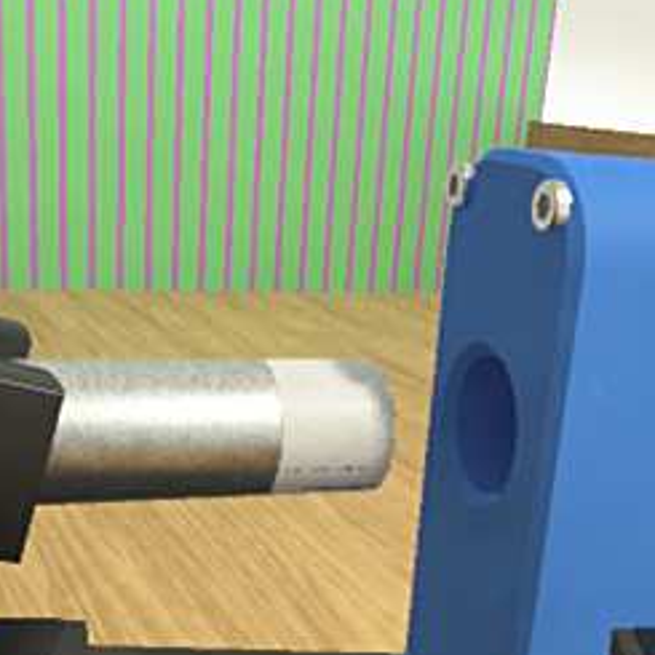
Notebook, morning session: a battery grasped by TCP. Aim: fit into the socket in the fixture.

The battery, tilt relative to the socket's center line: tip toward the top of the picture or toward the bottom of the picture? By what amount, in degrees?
0 degrees
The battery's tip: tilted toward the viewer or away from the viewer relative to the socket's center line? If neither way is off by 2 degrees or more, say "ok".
ok
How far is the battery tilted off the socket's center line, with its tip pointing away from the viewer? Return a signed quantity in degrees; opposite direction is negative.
0
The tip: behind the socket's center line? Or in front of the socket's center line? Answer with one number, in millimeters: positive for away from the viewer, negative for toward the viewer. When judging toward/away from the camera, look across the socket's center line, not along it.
10
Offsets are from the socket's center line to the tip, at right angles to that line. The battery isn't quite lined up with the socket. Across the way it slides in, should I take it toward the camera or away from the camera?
toward
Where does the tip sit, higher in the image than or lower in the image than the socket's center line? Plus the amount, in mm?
0 mm
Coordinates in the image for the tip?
[370, 425]
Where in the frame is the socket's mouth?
[476, 424]
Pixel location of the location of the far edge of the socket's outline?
[446, 425]
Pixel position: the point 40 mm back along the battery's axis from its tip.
[79, 431]
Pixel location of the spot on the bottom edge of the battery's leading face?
[372, 490]
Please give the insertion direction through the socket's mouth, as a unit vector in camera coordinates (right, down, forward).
[0.92, -0.06, 0.38]
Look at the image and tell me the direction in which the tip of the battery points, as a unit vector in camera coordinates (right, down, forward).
[0.92, -0.06, 0.38]
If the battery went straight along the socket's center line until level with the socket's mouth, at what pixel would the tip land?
[444, 423]
